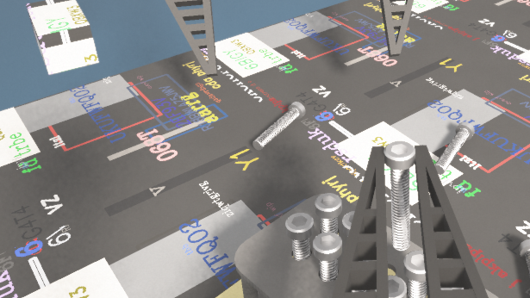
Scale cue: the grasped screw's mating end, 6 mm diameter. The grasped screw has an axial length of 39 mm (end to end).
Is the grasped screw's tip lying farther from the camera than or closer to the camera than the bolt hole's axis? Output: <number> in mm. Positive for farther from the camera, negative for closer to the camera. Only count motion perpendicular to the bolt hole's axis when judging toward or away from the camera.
2

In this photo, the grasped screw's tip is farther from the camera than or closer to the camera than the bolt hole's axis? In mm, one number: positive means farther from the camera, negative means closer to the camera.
2

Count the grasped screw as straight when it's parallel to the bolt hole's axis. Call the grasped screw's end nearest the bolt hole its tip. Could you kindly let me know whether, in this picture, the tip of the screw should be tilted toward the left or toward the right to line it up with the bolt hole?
The tip should be tilted toward the left.

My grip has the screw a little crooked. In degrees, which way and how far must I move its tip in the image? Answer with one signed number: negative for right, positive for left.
2°

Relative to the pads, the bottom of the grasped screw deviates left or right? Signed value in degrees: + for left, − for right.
0
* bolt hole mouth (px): [385, 271]
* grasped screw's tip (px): [401, 244]
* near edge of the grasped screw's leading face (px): [401, 251]
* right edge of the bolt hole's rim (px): [396, 271]
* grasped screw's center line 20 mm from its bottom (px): [400, 197]
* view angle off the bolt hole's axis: 42 degrees
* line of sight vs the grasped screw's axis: 44 degrees
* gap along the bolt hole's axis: 11 mm
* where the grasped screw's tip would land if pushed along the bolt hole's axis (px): [400, 268]
